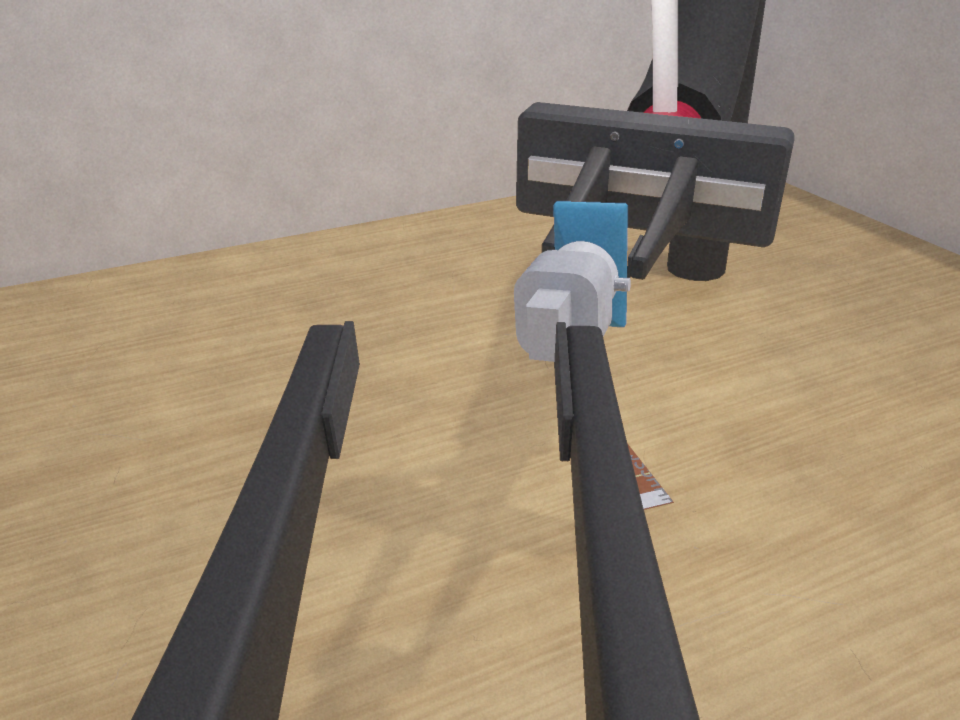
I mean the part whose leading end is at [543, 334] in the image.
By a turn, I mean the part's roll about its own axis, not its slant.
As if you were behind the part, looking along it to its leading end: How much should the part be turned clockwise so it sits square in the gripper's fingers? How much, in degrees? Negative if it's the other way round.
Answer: -5.8
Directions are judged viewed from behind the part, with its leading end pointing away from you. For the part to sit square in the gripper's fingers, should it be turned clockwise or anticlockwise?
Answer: Anticlockwise
